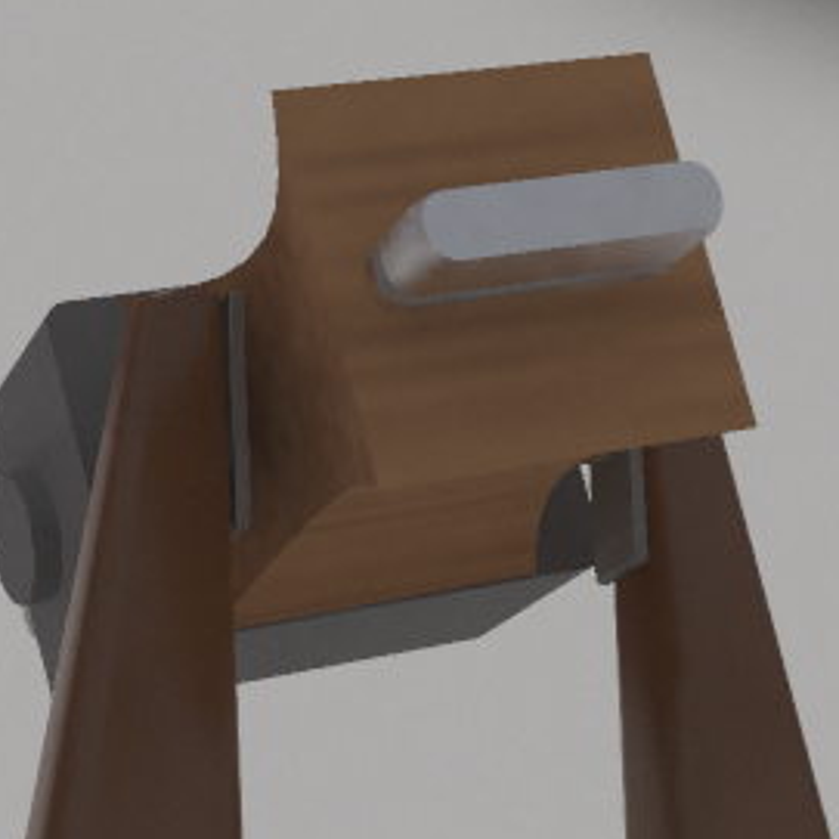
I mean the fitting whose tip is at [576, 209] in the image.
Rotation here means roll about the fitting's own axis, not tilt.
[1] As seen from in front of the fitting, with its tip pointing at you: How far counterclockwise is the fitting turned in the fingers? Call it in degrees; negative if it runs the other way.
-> 14
